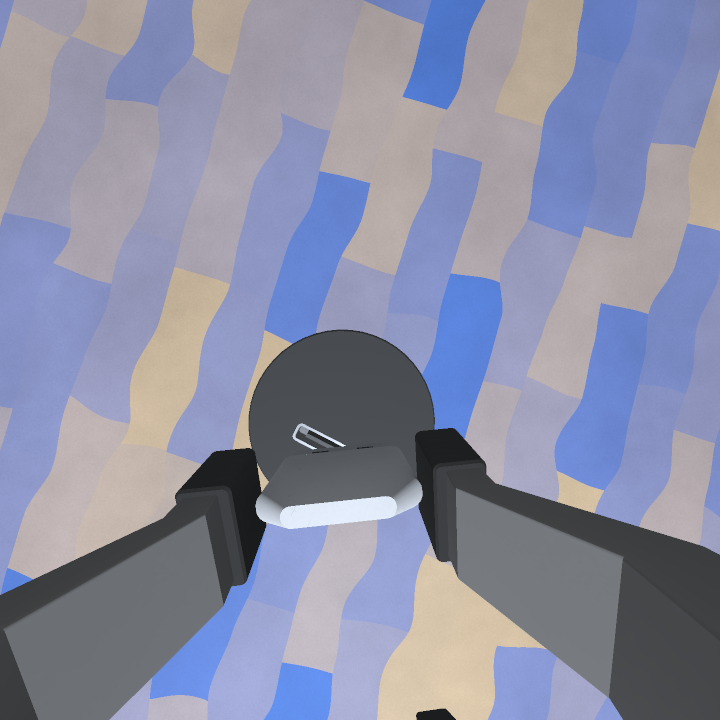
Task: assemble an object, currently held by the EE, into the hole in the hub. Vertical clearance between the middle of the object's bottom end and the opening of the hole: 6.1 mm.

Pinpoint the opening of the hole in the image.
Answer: (338, 452)
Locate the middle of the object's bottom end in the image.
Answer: (343, 452)
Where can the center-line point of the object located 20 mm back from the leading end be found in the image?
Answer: (341, 473)
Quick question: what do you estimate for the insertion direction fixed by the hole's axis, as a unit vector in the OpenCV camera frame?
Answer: [-0.03, 0.01, 1.00]
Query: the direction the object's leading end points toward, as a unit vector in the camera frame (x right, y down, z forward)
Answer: [-0.03, 0.01, 1.00]
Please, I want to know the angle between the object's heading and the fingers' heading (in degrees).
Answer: 11 degrees
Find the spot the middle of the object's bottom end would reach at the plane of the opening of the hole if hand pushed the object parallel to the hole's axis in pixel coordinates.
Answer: (343, 447)
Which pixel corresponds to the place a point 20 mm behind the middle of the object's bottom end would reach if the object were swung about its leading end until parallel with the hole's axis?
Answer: (341, 473)
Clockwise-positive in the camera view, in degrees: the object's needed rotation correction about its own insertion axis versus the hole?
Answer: 33°
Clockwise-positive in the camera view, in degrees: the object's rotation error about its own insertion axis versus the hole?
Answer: -33°
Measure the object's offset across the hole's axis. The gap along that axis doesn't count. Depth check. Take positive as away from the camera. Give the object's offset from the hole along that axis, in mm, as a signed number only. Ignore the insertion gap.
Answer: -1.8
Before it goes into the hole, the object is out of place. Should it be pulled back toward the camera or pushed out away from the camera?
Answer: Pushed out
